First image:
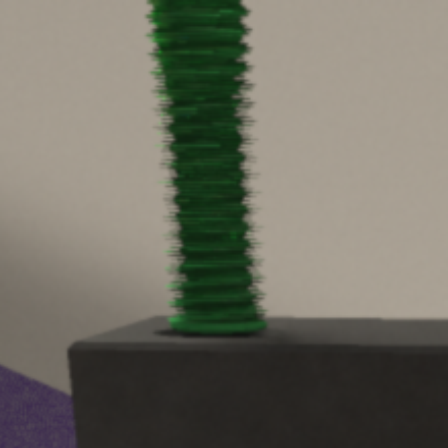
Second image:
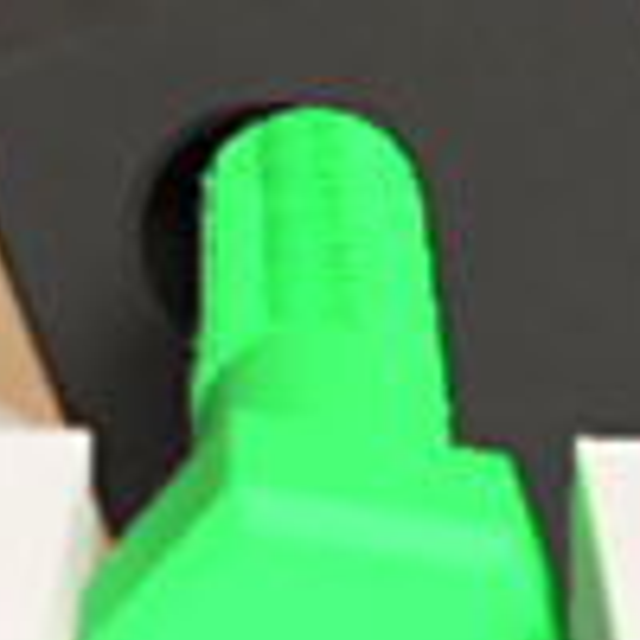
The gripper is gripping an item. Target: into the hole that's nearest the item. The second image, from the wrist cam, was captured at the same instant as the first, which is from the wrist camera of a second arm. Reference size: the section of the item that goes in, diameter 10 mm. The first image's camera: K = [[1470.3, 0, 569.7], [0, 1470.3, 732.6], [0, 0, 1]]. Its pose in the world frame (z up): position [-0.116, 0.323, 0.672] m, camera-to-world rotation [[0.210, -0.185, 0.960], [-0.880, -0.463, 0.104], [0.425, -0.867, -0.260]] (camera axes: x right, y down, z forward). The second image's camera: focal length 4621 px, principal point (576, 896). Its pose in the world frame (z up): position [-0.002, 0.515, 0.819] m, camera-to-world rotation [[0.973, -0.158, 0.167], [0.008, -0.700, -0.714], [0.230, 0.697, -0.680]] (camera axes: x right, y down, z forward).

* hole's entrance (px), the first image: (220, 332)
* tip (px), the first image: (219, 328)
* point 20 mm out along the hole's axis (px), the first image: (205, 112)
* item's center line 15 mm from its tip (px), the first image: (208, 168)
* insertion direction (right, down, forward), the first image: [-0.01, 0.94, 0.34]
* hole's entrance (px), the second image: (265, 243)
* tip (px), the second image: (310, 215)
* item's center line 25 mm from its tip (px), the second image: (316, 372)
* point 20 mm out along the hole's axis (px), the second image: (266, 368)
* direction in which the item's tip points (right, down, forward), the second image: [-0.06, -0.39, 0.92]
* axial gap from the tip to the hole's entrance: 0.1 mm
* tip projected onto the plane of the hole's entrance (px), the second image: (310, 214)
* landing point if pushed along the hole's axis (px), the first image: (219, 330)
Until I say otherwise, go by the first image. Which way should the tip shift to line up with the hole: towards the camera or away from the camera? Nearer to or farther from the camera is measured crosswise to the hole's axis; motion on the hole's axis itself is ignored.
towards
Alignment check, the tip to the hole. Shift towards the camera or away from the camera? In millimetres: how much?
2.4 mm towards
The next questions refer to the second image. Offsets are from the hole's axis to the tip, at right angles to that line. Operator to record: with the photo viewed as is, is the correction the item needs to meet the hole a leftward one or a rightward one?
Leftward
